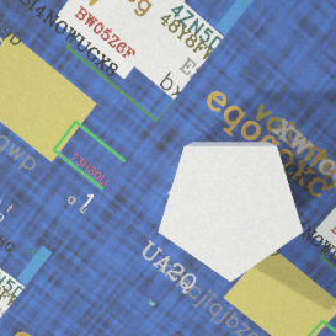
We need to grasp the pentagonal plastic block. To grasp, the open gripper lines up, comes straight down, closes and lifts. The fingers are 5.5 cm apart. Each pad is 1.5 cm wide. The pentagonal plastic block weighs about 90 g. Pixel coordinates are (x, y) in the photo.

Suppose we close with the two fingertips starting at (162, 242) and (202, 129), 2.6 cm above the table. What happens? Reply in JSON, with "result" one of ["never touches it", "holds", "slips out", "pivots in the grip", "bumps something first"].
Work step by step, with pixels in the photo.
Way in: clear.
The fingers overlap it by 1.4 cm from their tips.
Width at the pads: 4.4 cm
Once gripped, the pads press on it about 20° from head-on.
Weight: about 90 g
Center of mass: (230, 200), 2.3 cm horizontally from the middle of where it's gripped
The pads can hold that.
Answer: {"result": "holds"}
